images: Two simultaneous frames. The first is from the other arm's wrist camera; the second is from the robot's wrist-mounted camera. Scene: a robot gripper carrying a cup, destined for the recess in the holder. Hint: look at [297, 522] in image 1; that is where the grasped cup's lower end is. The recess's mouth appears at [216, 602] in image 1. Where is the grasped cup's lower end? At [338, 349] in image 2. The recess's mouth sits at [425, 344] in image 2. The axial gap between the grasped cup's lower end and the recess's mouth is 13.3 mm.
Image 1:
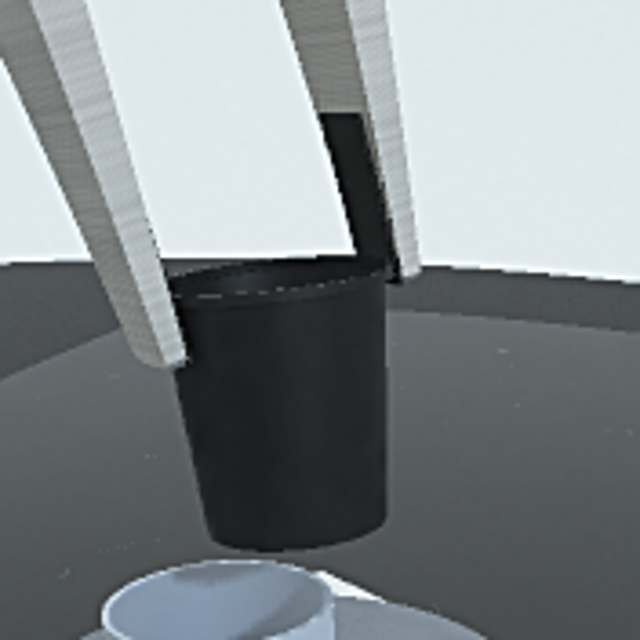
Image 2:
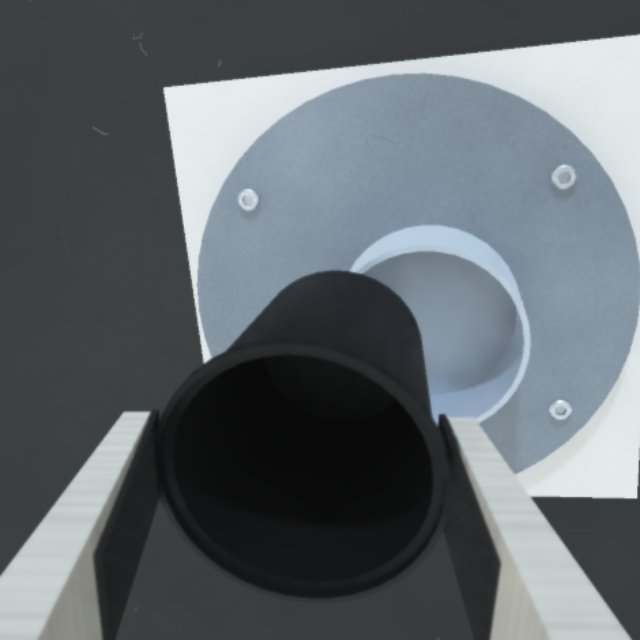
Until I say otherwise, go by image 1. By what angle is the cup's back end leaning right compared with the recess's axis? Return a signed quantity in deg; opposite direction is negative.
-2.2
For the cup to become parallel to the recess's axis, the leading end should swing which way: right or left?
Left
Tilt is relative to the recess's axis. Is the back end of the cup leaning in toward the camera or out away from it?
away
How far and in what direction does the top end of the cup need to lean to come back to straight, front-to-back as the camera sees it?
2.1° toward the camera
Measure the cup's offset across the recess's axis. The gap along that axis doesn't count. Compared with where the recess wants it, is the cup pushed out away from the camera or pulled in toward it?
Pushed out
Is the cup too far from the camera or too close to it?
Too far from the camera, by 5.6 mm.
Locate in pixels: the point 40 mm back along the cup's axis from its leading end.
[274, 322]
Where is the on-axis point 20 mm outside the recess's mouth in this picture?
[207, 506]
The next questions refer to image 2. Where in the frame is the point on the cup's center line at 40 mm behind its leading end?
[307, 449]
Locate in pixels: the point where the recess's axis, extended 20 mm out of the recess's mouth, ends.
[421, 378]
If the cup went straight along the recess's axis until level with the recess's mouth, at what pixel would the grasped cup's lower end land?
[347, 328]
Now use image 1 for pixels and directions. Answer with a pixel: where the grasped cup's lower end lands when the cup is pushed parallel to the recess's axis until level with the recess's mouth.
[301, 584]
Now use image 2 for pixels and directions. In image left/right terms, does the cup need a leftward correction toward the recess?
No
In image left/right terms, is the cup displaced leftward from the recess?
Yes
